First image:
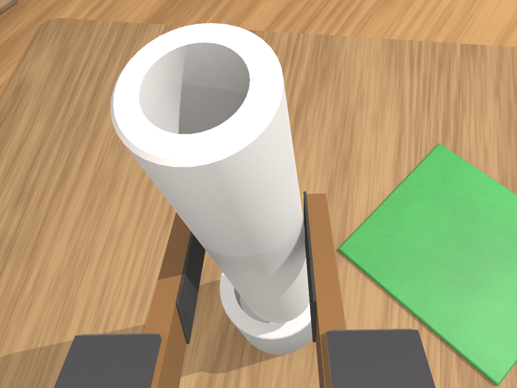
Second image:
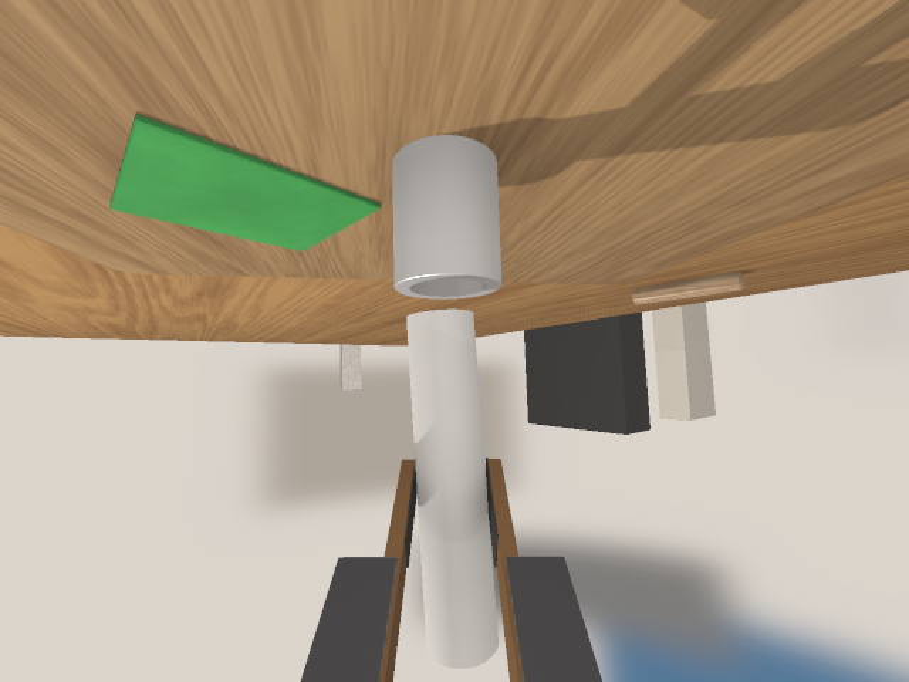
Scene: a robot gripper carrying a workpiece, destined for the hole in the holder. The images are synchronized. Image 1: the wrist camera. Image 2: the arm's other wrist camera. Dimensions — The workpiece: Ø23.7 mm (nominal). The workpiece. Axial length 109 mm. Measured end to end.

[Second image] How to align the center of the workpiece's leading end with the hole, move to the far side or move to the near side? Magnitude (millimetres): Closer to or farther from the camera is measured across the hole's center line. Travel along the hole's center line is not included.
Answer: far side, 4.0 mm

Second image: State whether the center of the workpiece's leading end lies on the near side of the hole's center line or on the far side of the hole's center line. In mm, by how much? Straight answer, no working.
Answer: near side, 4.0 mm

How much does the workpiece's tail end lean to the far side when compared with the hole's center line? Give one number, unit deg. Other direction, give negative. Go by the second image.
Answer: -0.1

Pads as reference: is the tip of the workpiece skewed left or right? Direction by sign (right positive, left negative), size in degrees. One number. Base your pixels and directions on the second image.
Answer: -4.0

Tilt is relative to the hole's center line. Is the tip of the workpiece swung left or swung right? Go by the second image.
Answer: It's swung left.

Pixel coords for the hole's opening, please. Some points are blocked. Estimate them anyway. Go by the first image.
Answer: (271, 284)

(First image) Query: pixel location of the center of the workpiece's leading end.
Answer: (278, 287)

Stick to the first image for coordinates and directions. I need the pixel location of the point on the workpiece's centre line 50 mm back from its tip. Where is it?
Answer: (257, 238)

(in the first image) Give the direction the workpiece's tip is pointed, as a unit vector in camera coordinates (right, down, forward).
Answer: [0.15, 0.43, 0.89]

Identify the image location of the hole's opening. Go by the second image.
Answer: (448, 288)

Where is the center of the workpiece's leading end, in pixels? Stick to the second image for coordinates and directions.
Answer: (440, 315)

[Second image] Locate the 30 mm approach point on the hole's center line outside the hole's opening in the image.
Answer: (450, 370)

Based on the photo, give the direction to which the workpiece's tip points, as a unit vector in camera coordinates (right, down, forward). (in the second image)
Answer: [-0.07, -0.99, 0.09]

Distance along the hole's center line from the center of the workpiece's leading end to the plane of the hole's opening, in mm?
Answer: 10.6 mm

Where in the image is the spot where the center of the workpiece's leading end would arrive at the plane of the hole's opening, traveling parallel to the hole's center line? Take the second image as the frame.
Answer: (439, 286)

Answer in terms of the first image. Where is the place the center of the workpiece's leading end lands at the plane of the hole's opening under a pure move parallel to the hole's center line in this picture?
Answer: (280, 294)

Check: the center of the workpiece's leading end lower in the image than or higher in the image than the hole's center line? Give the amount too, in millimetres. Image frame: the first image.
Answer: lower, 4.0 mm

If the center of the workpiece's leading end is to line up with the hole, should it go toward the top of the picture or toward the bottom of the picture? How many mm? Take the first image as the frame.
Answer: up, 4.0 mm

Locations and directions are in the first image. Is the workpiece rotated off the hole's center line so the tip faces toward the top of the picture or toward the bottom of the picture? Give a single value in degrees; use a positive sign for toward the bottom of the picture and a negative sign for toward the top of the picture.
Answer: -0.1
